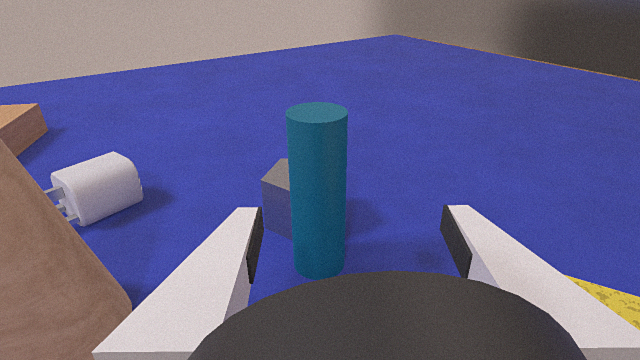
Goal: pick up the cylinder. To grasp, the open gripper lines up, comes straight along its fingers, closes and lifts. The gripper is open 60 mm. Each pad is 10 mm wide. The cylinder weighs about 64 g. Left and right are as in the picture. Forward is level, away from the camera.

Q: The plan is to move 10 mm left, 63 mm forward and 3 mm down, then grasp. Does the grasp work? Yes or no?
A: No

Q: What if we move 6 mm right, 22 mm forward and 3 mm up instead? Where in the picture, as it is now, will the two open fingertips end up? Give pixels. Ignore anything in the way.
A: (285, 178) and (443, 176)

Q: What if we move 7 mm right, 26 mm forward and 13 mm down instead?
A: (291, 208) and (437, 207)
